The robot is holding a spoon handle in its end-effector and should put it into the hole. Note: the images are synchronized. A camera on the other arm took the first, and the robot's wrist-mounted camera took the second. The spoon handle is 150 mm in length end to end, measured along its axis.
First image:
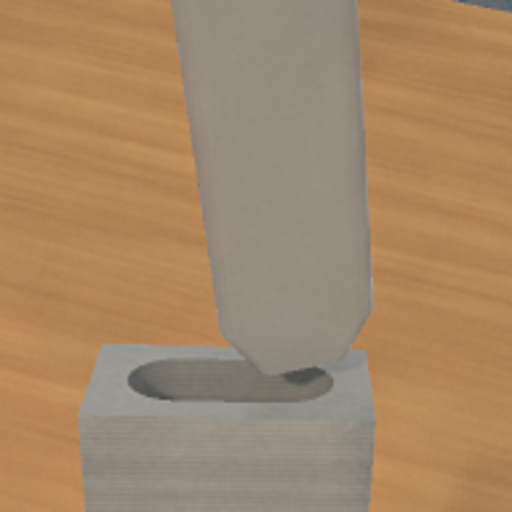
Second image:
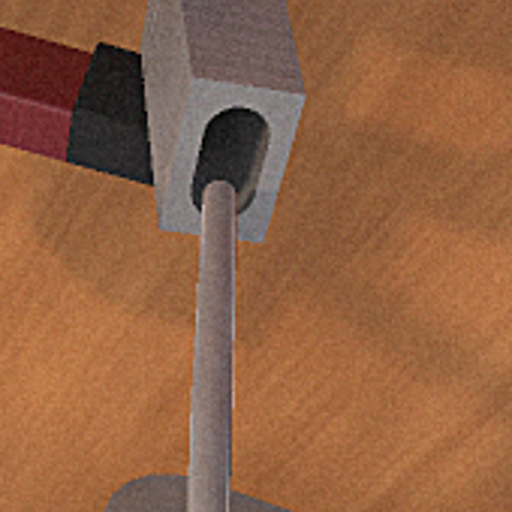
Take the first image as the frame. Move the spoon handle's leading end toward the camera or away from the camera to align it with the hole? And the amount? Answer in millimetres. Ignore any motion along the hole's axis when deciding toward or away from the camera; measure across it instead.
Away, 0.2 mm
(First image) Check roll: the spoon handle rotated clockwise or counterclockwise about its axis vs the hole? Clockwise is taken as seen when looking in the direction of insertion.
Counterclockwise
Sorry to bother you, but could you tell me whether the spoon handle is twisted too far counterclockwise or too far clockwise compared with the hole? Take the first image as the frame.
Counterclockwise
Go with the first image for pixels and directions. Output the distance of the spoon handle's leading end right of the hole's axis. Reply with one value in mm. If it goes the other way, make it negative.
5.8
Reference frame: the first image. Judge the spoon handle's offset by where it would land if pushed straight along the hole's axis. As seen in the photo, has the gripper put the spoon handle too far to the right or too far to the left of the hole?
It has put it too far to the right.
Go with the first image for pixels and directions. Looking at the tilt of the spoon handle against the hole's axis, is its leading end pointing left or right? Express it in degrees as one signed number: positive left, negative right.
-7
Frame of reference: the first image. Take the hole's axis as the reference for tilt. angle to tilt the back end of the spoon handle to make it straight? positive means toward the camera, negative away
-8°
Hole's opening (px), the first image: (230, 380)
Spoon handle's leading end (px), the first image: (301, 360)
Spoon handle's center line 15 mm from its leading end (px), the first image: (283, 182)
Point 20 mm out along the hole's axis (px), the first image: (230, 127)
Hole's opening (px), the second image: (229, 165)
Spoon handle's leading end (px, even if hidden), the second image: (220, 210)
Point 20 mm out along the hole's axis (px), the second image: (244, 261)
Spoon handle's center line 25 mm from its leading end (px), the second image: (216, 310)
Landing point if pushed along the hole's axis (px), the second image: (219, 201)
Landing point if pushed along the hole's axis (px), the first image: (300, 382)
